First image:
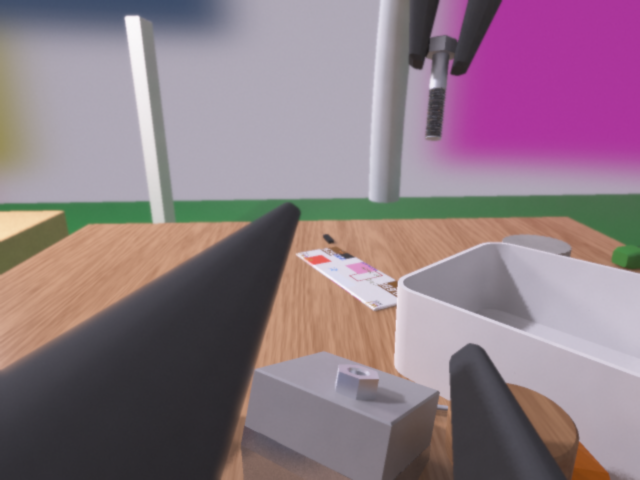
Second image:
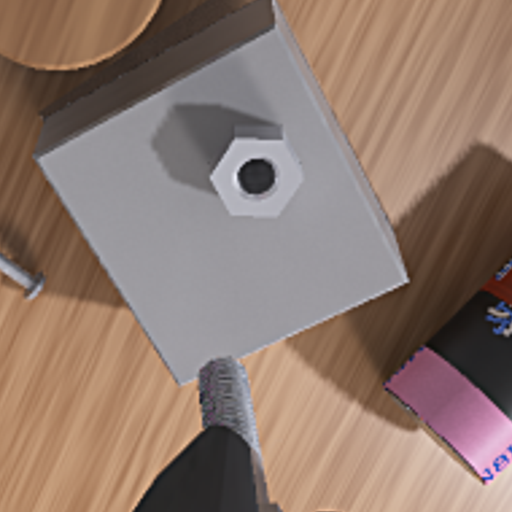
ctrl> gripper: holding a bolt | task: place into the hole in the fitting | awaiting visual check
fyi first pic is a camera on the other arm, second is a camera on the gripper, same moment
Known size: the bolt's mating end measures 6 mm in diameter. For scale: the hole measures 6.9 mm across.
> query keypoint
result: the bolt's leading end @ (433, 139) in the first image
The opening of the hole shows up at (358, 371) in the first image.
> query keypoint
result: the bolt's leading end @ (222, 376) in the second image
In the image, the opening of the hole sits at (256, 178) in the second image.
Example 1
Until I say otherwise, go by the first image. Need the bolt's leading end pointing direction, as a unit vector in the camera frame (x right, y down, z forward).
[-0.09, 1.00, 0.03]
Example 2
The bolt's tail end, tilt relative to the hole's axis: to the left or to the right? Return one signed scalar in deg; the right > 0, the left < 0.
-5
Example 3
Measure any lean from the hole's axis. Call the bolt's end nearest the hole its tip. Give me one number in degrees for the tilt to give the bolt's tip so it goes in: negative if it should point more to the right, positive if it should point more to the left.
+5°
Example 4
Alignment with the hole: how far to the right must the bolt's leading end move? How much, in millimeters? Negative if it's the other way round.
-11
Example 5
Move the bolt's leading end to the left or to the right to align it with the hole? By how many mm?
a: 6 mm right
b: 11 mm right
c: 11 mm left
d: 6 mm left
c
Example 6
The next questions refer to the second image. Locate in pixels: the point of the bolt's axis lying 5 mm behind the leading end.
(225, 400)
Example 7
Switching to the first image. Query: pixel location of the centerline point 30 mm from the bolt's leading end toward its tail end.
(441, 53)
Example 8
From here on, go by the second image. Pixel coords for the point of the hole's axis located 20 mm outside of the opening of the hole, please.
(260, 222)
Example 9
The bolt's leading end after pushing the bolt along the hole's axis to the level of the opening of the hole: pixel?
(218, 129)
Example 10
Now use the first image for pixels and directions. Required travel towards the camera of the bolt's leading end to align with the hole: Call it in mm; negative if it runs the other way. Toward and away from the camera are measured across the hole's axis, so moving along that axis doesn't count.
-3
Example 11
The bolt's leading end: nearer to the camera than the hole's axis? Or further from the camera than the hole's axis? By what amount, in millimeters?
nearer, 3 mm
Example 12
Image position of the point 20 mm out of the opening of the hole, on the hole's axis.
(368, 318)
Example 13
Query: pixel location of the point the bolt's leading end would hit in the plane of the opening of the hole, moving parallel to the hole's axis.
(388, 380)
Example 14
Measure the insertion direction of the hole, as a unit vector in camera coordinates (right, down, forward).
[-0.17, 0.98, 0.04]
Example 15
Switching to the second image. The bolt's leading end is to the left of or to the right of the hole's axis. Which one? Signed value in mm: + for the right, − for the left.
-6
